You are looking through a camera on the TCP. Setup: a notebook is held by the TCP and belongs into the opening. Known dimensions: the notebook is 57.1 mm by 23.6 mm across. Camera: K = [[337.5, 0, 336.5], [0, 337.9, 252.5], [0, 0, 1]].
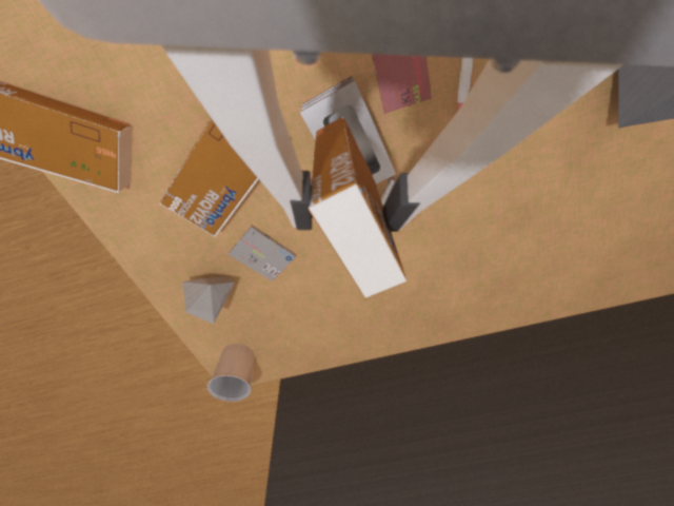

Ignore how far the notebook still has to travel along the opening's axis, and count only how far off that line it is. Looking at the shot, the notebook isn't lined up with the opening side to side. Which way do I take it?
Right

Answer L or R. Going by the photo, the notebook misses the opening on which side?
L

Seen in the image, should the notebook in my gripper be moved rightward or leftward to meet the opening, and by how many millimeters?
Rightward, 6.7 mm

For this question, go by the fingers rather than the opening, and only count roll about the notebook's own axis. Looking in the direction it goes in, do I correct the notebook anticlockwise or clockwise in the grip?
clockwise

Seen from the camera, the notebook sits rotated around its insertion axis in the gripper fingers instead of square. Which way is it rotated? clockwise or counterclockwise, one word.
counterclockwise

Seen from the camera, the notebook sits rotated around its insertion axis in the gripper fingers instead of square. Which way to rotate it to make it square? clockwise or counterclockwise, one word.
clockwise
